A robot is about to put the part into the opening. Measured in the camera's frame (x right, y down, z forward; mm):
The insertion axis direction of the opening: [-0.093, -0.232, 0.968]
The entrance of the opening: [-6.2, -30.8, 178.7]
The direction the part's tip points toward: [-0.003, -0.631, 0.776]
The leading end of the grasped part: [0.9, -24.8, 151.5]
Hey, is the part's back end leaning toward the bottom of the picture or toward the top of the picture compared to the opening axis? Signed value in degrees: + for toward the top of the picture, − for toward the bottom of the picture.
-26
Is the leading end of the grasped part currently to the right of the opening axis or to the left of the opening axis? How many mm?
4.5 mm right
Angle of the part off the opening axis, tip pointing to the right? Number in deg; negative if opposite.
5
